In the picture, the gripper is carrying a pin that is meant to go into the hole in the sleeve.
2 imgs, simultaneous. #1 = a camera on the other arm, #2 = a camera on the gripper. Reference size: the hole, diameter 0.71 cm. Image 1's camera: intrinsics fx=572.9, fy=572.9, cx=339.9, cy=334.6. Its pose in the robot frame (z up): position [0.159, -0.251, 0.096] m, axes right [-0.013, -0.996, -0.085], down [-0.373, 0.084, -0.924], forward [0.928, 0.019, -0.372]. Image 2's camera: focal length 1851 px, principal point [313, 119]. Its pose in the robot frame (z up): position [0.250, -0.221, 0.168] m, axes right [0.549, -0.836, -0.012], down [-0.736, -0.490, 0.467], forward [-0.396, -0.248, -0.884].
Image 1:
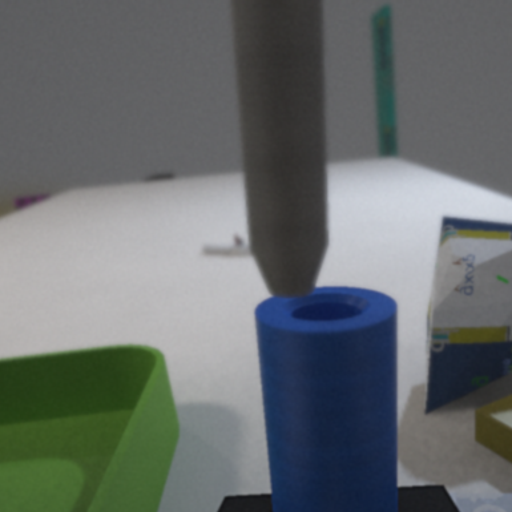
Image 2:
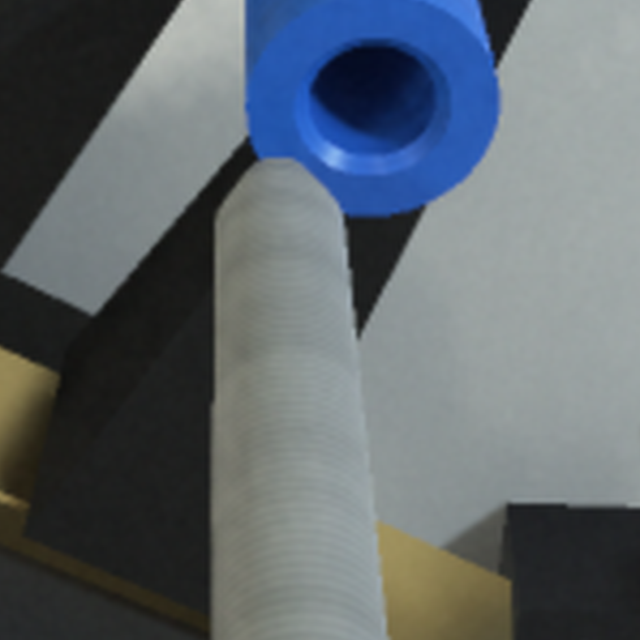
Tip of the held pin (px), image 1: [291, 290]
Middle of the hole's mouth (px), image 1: [326, 306]
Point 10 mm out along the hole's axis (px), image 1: [321, 202]
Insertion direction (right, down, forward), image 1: [0.03, 0.93, 0.36]
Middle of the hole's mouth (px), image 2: [373, 108]
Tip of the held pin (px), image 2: [277, 187]
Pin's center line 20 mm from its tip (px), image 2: [289, 426]
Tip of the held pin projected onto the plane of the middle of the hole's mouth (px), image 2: [276, 156]
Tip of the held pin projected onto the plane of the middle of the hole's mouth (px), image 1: [293, 326]
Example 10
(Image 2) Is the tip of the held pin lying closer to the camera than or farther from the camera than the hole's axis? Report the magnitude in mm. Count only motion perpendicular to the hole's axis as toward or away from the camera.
2.6 mm farther
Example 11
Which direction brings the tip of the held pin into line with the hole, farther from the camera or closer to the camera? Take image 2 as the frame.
Closer
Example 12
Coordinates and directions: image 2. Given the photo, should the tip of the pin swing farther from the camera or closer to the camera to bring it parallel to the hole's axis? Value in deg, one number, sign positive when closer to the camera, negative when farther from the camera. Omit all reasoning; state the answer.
-1.4
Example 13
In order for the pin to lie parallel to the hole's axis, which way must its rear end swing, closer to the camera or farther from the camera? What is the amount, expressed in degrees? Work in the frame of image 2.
1.4° closer
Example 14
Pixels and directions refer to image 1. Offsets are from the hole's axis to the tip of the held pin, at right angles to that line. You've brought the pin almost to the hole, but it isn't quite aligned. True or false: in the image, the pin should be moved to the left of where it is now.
False
